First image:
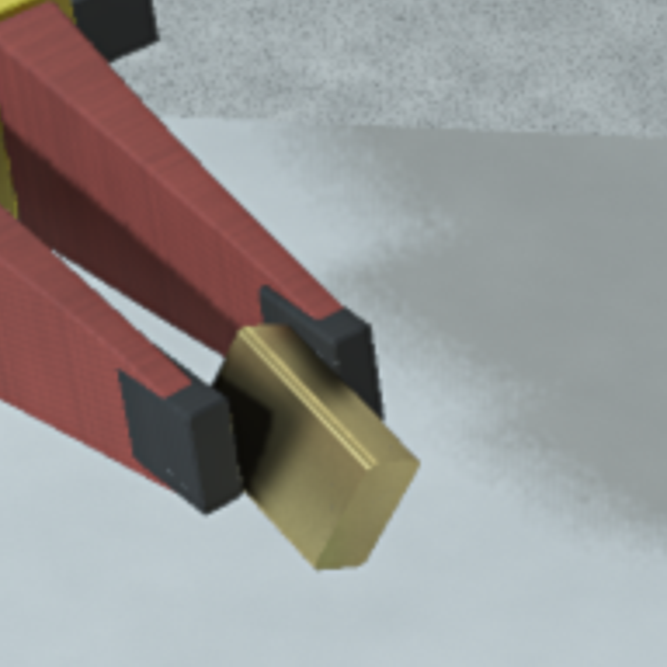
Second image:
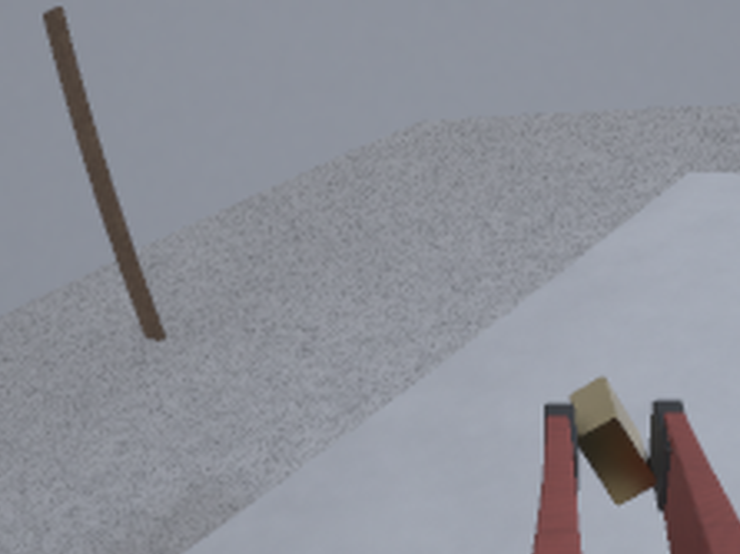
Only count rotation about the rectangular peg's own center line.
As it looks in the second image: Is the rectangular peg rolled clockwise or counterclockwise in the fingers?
Counterclockwise
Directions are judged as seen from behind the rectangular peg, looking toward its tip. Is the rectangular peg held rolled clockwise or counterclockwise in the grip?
Counterclockwise
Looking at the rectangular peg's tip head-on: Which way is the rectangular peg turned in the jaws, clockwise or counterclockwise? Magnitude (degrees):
30 degrees clockwise
